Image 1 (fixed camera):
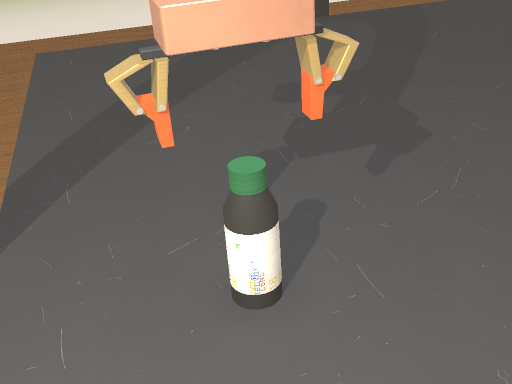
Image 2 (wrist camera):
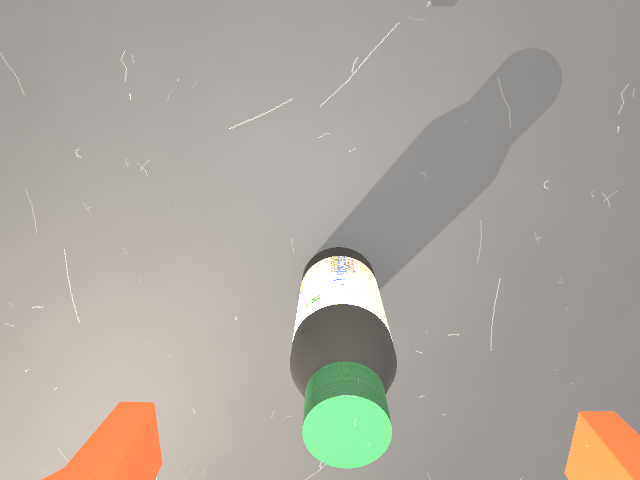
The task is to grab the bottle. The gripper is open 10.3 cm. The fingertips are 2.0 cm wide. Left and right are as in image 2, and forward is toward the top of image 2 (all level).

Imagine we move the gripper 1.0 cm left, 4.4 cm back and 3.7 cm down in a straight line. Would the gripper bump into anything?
No
